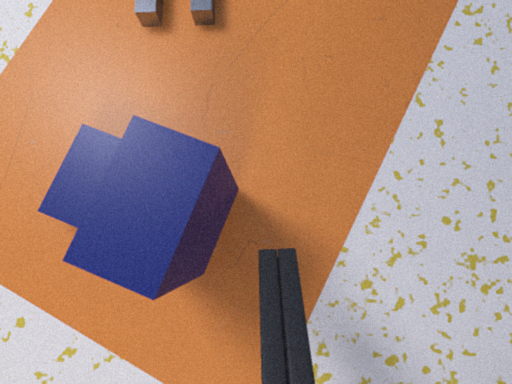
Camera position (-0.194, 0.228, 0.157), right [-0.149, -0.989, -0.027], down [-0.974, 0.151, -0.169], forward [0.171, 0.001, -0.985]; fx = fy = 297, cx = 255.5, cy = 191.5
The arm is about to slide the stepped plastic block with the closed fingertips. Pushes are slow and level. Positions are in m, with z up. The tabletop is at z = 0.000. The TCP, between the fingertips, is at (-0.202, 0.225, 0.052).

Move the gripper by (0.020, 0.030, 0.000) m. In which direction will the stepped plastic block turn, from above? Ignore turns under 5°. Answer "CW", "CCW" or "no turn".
no turn
